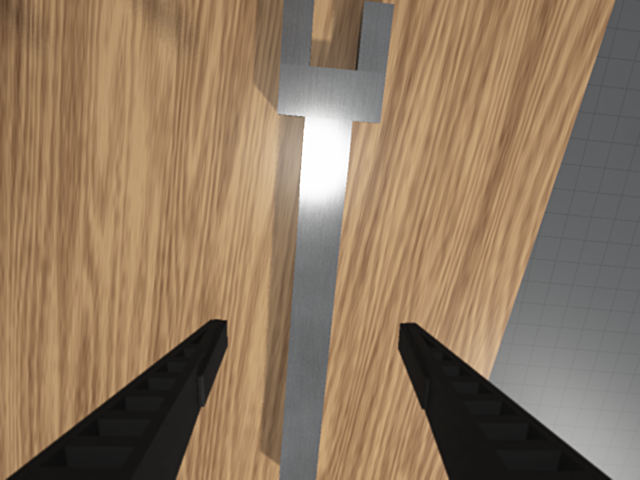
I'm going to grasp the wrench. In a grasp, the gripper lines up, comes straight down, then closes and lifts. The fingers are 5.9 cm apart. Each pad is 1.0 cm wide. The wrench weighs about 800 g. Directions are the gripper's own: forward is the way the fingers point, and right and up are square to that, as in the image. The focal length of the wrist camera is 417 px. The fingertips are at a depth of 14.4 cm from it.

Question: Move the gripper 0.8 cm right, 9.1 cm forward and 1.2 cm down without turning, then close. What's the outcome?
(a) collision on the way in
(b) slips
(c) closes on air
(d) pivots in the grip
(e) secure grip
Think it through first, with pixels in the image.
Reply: Open fingertips: (274, 275) and (378, 277)
Their height above the table: 0.8 cm
Way in: clear.
The fingers overlap it by 0.6 cm from their tips.
Width at the pads: 2.3 cm
Once gripped, the pads press on it head-on.
Weight: about 800 g
Center of mass: (316, 255), 1.2 cm horizontally from the middle of where it's gripped
The pads can hold that.
Answer: e

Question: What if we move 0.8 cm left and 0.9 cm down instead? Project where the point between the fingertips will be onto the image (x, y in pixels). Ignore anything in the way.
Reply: (289, 358)

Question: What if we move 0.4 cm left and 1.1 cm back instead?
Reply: (302, 350)

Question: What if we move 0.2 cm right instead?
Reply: (318, 334)

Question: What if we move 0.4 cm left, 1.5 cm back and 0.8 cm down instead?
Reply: (300, 380)

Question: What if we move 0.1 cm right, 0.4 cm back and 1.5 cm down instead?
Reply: (314, 379)

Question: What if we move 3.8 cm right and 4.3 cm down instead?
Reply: (412, 440)

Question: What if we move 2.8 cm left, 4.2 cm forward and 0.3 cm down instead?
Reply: (248, 293)

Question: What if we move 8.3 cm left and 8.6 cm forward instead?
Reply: (159, 255)
